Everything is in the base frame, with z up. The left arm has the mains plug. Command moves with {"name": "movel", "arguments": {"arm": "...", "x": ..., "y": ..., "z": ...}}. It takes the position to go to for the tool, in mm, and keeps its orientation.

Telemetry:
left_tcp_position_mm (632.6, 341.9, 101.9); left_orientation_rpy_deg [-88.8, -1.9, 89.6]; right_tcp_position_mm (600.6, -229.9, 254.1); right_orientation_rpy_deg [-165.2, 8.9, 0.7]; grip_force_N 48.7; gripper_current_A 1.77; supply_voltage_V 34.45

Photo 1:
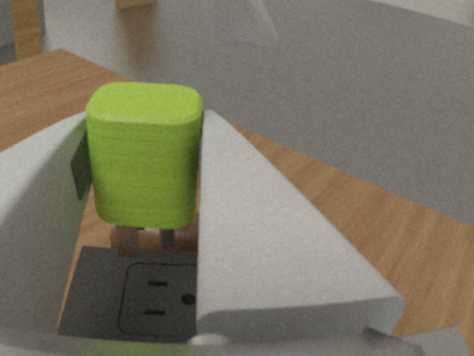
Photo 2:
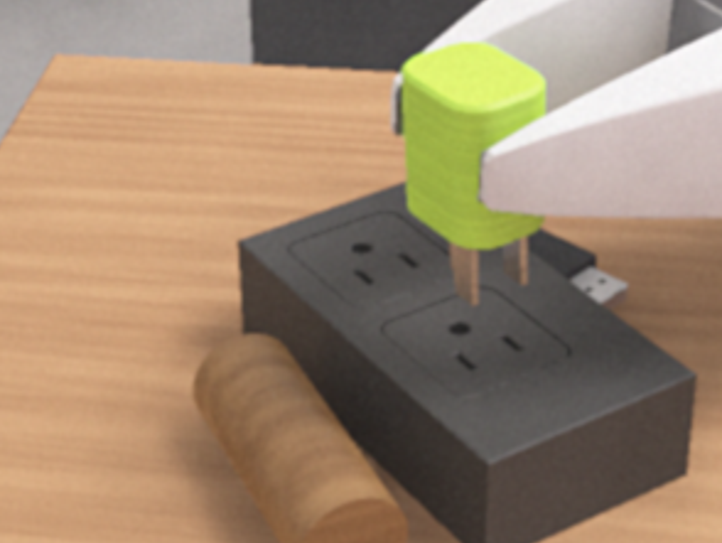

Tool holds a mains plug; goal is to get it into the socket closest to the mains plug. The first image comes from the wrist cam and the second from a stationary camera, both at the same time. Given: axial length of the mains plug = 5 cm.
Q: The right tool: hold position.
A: {"name": "movel", "arguments": {"arm": "right", "x": 600.6, "y": -229.9, "z": 254.1}}
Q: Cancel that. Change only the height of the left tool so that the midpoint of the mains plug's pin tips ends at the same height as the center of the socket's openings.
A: {"name": "movel", "arguments": {"arm": "left", "x": 632.6, "y": 341.9, "z": 79.8}}
